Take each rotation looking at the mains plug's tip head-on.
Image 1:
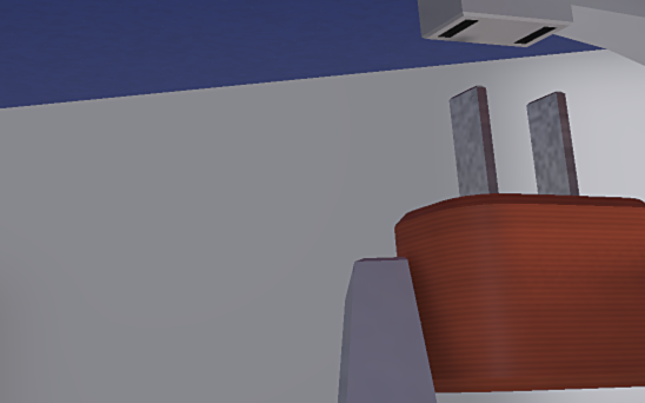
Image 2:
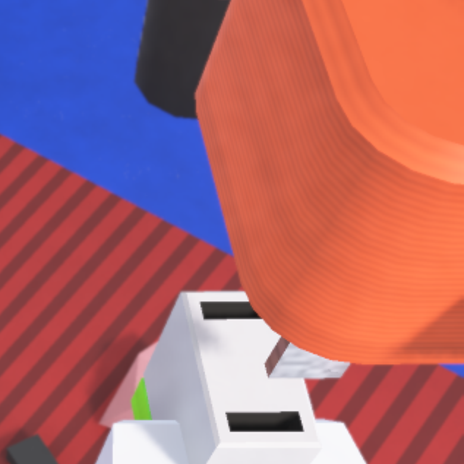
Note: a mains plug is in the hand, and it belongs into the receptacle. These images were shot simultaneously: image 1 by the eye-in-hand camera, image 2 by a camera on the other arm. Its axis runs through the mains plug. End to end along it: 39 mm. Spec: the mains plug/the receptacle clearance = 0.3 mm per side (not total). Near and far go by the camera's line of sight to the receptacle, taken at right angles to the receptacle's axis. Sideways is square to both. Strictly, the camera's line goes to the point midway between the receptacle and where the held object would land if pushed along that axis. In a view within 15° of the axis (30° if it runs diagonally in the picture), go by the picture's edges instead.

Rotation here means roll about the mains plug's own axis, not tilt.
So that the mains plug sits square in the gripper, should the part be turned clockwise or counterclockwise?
Clockwise

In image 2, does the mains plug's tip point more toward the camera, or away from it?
Away

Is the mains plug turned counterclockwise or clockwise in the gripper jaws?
Counterclockwise
